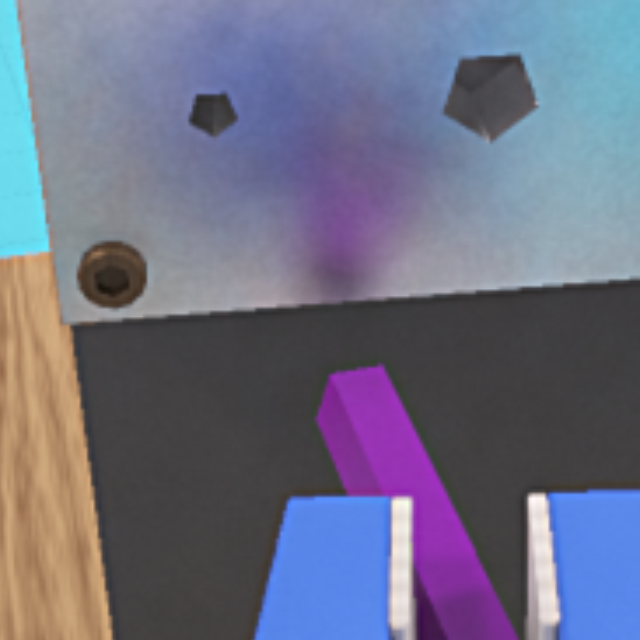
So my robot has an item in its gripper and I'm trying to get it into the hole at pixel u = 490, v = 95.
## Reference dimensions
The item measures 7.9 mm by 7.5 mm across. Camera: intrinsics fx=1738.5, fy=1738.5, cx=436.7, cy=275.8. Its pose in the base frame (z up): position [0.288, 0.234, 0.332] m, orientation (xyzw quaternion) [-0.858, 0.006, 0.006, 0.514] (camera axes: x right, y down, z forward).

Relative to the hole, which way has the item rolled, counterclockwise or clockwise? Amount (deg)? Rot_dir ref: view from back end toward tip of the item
0 degrees
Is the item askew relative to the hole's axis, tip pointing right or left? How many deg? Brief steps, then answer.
Tip at (357, 400)
30 mm back along its center line: (450, 603)
If it were straight, that would be at (393, 607)
The difference has a component of 55.2 px right
At about 12.98 px/mm, that's 55.2 / 12.98 = 4.3 mm
Its back end leans asin(4.3 / 30) = 8° that way, so its tip points left
So: left, 8 degrees
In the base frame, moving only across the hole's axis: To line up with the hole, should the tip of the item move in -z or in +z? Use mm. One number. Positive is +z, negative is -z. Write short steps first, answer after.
Move right ≈ 19.2 mm, along [0.97, 0.12, 0.22]
Move away from the camera ≈ -21.0 mm, along [0.21, 0.03, -0.98]
z: 19.2 × 0.22 + -21.0 × -0.98 = 24.8 mm
So: 24.8
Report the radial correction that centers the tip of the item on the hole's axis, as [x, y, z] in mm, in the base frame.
[14.1, 1.8, 24.7]
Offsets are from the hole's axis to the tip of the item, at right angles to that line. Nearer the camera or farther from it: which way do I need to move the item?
Nearer the camera.
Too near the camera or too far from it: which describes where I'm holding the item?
Too far from it.
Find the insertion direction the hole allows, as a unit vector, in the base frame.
[-0.13, 0.99, 0.00]
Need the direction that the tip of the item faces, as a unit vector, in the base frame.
[-0.27, 0.96, 0.01]
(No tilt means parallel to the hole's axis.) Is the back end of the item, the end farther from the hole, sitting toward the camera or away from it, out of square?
Away from it
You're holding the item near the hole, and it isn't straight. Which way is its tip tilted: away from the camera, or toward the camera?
toward
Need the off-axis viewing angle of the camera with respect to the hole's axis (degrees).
24 degrees
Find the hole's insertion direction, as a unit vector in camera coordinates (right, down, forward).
[-0.13, -0.47, 0.88]
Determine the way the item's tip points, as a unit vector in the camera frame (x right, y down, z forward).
[-0.28, -0.46, 0.84]
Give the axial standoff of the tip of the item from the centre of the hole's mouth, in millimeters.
11.1 mm
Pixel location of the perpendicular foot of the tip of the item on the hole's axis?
(511, 143)
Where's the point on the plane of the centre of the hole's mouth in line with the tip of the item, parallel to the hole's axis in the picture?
(347, 340)
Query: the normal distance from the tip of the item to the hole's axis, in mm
28.5 mm
